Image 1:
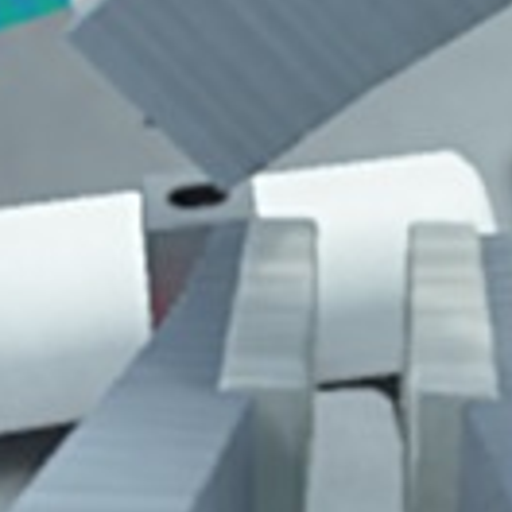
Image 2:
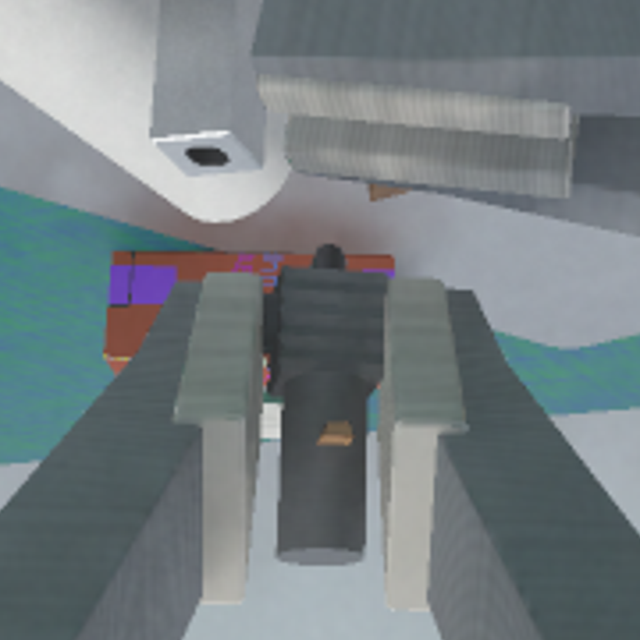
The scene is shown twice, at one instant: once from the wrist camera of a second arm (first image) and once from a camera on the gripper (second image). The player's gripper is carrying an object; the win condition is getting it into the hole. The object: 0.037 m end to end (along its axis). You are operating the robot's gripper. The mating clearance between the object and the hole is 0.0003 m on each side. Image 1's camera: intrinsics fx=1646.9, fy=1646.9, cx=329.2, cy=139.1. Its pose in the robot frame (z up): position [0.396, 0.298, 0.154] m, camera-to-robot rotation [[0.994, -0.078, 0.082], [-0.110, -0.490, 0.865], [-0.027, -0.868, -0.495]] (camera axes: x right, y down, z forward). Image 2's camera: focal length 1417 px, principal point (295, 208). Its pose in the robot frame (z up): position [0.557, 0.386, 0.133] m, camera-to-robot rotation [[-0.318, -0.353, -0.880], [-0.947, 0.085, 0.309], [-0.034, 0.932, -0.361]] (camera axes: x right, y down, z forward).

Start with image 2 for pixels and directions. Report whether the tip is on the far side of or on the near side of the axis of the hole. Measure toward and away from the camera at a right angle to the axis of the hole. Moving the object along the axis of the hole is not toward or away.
Near side
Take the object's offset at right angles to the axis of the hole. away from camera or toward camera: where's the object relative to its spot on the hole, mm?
toward camera, 10.8 mm
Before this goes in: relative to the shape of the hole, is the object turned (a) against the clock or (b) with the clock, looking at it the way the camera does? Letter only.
b
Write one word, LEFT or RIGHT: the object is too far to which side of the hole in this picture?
RIGHT
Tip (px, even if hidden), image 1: (240, 148)
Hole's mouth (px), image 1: (197, 195)
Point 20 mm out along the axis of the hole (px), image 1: (185, 33)
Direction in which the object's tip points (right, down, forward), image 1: [0.03, 0.87, 0.50]
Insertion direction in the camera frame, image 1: [0.03, 0.87, 0.50]
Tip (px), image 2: (328, 249)
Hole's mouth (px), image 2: (207, 156)
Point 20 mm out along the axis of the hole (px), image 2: (198, 298)
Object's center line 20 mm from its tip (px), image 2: (324, 408)
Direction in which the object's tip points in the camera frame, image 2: [0.03, -0.93, 0.36]
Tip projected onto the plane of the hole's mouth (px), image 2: (332, 129)
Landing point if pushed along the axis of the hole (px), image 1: (249, 288)
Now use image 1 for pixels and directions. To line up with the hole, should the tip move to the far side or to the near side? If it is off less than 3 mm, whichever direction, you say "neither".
Far side
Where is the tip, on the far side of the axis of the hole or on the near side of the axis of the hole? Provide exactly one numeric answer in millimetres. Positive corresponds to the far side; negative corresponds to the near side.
-18.8
